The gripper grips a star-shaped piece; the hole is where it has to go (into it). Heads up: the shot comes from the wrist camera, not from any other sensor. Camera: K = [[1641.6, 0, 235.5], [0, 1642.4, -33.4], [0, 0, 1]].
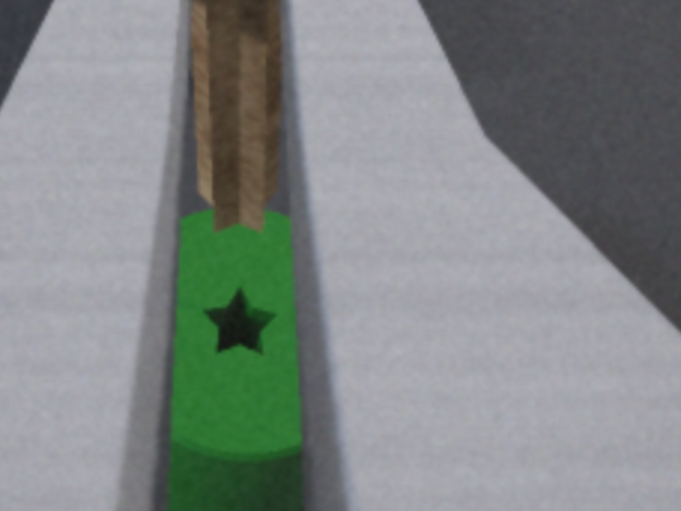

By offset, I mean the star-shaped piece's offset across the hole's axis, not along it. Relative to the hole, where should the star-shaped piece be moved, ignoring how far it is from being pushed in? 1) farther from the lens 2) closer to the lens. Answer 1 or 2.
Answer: 2
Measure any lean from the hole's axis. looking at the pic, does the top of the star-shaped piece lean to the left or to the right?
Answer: left
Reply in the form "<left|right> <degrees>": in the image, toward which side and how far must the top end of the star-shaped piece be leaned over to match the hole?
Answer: right 6
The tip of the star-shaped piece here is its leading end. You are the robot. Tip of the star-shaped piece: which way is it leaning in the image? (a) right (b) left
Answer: a
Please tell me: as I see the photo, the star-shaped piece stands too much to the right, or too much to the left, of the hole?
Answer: Too much to the left
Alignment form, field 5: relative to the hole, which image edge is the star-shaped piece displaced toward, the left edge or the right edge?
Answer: Left edge
